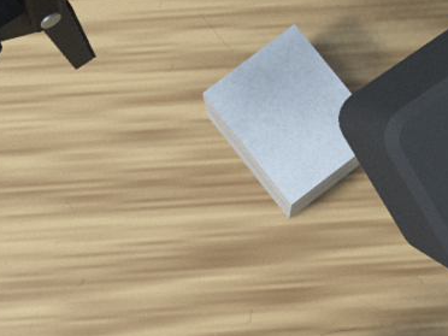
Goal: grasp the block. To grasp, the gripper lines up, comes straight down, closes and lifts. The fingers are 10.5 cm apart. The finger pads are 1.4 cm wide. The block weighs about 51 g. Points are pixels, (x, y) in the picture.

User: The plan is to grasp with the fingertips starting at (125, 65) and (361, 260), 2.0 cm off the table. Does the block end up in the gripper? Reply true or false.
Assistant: false
